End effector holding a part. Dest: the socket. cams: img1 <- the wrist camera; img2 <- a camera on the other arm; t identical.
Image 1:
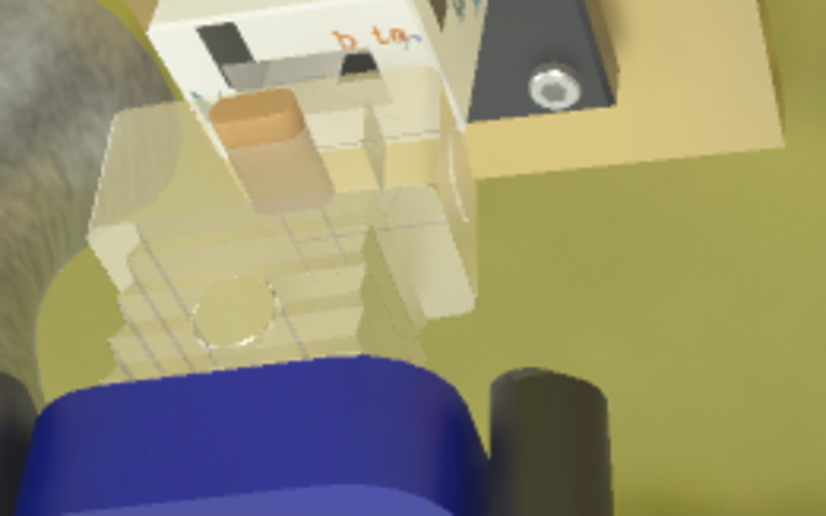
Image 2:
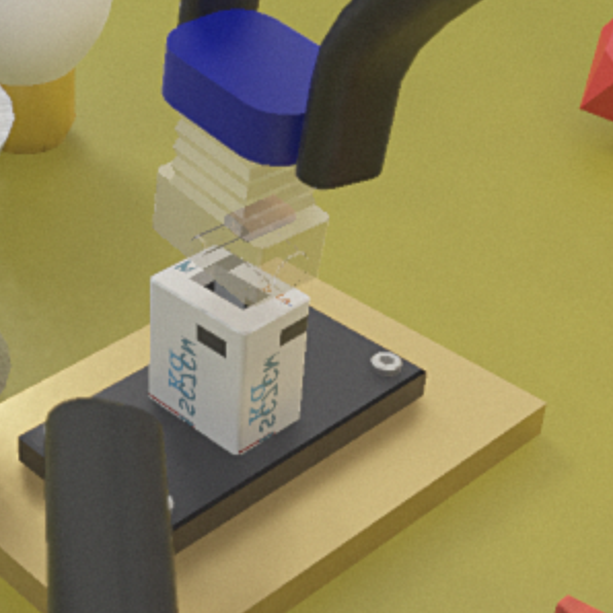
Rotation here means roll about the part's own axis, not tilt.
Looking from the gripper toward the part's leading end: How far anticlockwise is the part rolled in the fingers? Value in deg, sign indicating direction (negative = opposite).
+12
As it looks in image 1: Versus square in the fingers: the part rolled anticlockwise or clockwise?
anticlockwise
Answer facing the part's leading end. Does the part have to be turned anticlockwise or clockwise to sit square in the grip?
anticlockwise
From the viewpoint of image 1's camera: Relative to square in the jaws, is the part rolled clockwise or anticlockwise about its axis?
anticlockwise
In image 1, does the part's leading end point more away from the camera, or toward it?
away
